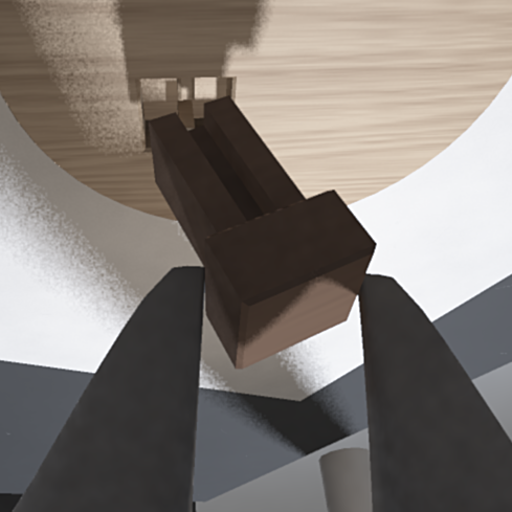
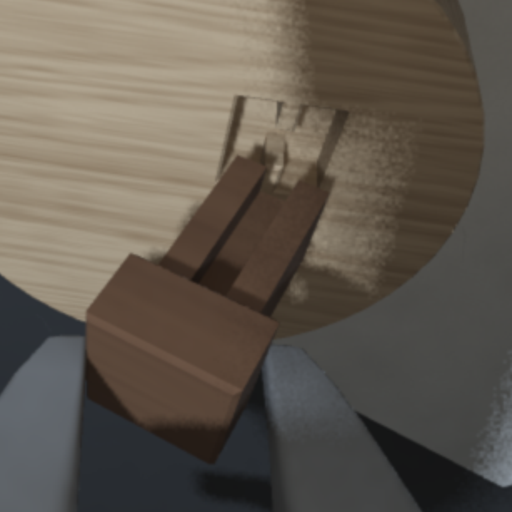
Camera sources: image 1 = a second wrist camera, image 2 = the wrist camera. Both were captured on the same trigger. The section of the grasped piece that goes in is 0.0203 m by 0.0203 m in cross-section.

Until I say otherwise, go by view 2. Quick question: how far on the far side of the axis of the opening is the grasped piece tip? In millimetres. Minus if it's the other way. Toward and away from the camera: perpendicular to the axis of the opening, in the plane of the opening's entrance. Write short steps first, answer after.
View 2: tip at (271, 209), opening at (279, 150)
View 1: tip at (190, 140), opening at (187, 116)
Let g be the gap along the axis, d the offset away from view 2's camera, and s the offset to the right in view 2
s ≈ -1.1 mm
In view 2 it looks 12.1 mm out along the axis: 0.64 g + 0.77 d = 12.1
In view 1 it looks 5.6 mm out along the axis: 0.67 g - 0.73 d + 0.11 s = 5.6
Solving: g = 13.5 mm, d = 4.5 mm
So: 4.5
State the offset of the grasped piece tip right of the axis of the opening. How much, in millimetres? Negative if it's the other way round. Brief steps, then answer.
Tip at (271, 209), opening at (279, 150)
Gap along the axis ≈ 13.5 mm
Pushed straight in, it lands at (273, 166)
Its miss has a component of 5.1 px left
Scale that way ≈ 4.6 px/mm
Offset = 5.1 / 4.6 = 1.1 mm
So: -1.1
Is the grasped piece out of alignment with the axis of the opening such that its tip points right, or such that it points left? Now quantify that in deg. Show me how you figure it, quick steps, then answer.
Tip at (271, 209)
50 mm back along its center line: (161, 381)
If it were straight, that would be at (261, 414)
The difference has a component of 101.1 px left
At about 5.7 px/mm, that's 101.1 / 5.7 = 17.7 mm
Its back end leans asin(17.7 / 50) = 21° that way, so its tip points right
So: Right, 21°
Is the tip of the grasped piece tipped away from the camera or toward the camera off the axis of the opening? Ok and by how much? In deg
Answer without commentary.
Away, 4°
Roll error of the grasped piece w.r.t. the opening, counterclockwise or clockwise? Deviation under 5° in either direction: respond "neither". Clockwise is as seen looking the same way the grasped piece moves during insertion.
neither
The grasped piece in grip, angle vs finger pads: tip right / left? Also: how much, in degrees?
Right, 29°
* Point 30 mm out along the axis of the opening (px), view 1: (194, 205)
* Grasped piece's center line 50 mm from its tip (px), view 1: (294, 300)
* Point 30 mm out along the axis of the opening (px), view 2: (275, 252)
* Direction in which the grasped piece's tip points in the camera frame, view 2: [0.51, -0.71, 0.49]
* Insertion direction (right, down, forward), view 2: [0.16, -0.82, 0.55]
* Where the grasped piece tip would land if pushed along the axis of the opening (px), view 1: (187, 102)
